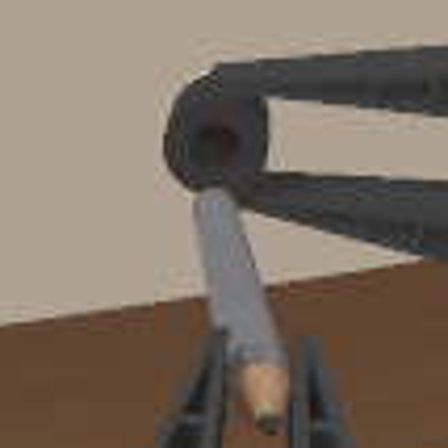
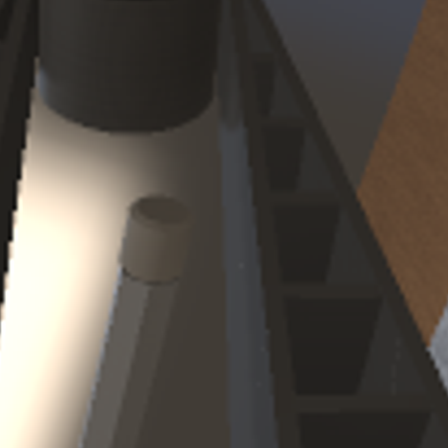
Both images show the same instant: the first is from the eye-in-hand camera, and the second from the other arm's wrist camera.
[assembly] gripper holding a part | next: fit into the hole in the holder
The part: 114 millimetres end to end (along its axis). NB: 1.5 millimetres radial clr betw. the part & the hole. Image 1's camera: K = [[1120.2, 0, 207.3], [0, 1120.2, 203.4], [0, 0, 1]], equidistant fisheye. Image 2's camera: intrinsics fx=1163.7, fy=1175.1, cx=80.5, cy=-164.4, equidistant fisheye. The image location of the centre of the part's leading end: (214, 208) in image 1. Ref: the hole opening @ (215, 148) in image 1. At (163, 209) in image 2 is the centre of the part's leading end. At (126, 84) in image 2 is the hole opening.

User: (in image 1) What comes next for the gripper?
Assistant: Tilt the part's rear end 6 deg to the left and 9 deg further from the camera, pivoting on its leading end. Move the part 2.3 mm to the left and 6.6 mm nearer to the camera. Then slide it straight in.
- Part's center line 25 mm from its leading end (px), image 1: (222, 240)
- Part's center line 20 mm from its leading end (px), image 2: (139, 310)
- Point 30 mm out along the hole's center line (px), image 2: (118, 240)
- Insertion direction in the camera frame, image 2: [0.02, -0.94, -0.33]
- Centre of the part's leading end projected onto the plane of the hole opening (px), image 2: (171, 91)
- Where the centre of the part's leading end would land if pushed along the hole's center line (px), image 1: (220, 173)
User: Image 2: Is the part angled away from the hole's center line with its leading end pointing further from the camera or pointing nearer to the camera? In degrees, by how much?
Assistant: 8 deg further
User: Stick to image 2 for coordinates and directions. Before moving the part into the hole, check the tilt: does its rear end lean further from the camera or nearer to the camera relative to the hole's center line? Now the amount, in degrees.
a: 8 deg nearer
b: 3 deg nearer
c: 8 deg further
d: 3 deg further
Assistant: a
